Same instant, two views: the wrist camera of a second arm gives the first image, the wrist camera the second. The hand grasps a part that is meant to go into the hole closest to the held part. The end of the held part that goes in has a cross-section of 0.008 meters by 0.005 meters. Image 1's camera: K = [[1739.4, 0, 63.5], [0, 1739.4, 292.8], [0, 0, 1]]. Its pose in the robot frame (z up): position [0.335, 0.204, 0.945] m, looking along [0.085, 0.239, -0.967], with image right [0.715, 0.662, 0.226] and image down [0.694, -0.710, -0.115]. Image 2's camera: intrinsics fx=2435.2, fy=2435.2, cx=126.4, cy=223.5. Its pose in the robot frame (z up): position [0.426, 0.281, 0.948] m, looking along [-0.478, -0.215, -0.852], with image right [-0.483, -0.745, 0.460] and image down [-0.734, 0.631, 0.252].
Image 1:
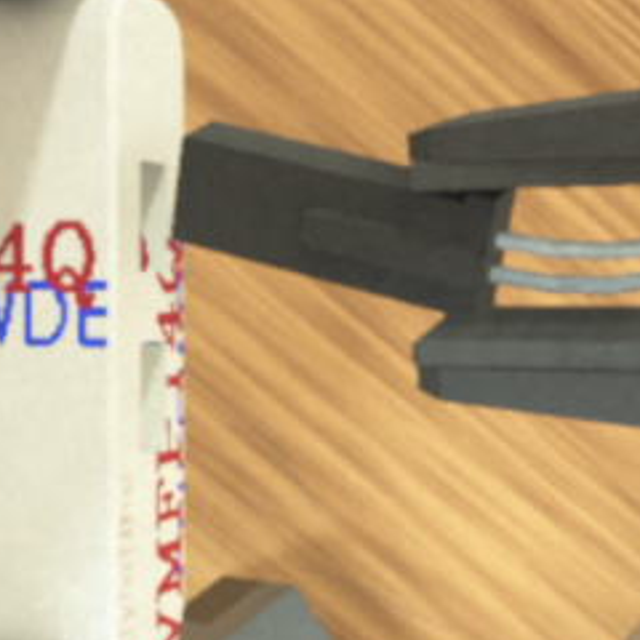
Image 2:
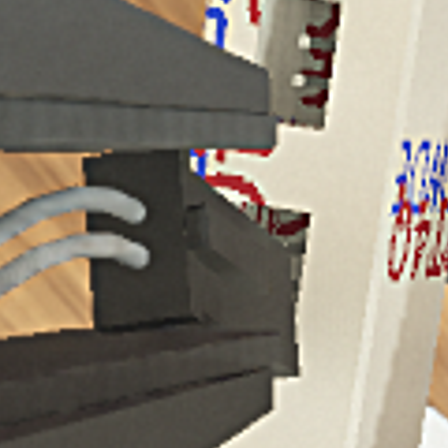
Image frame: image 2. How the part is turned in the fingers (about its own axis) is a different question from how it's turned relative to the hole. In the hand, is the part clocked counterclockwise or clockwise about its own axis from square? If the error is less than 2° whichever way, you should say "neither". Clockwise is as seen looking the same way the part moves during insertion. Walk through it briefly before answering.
Across its tip, its midline runs from [252, 256] to [262, 382]
Square in the fingers, that would run from [260, 255] to [253, 382]
So it's rolled about 8° counterclockwise
Answer: Counterclockwise
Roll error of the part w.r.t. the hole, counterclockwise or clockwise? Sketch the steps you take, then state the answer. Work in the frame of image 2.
Across its tip, its midline runs from [252, 256] to [262, 382]
Matched to the hole, that would run from [271, 256] to [242, 381]
So it's rolled about 18° counterclockwise
Answer: Counterclockwise
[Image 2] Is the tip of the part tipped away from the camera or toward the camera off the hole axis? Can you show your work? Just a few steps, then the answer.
Tip at [257, 318]
20 mm back along its center line: [154, 247]
If it were straight, that would be at [131, 339]
The difference has a component of 29.9 px toward the camera
At about 17.01 px/mm, that's 29.9 / 17.01 = 1.8 mm
Its back end leans asin(1.8 / 20) = 5° that way, so its tip points away from the camera
Answer: Away
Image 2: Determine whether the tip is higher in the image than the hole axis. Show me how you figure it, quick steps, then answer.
Tip at [257, 318], hole at [262, 270]
Gap along the axis ≈ 3.2 mm
Pushed straight in, it lands at [274, 316]
Its miss has a component of 46.5 px down in the image
Scale that way ≈ 15.87 px/mm
Offset = 46.5 / 15.87 = 2.9 mm
Answer: No
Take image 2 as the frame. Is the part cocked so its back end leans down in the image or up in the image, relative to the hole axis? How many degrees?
Up, 14°
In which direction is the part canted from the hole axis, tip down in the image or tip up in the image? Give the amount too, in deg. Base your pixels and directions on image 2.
Down, 14°
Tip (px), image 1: [188, 179]
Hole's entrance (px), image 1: [153, 217]
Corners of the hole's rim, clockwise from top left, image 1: [140, 159], [166, 164], [166, 272], [140, 271]
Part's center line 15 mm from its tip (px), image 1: [382, 228]
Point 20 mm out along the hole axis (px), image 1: [420, 211]
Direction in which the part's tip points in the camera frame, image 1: [-0.87, -0.26, 0.42]
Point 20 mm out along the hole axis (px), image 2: [140, 284]
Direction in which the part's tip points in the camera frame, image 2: [0.33, 0.23, 0.92]
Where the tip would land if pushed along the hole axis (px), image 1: [147, 180]
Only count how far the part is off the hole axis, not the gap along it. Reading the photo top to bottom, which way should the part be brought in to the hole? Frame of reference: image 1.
Toward the bottom
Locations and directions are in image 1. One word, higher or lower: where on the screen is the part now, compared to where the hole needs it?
higher
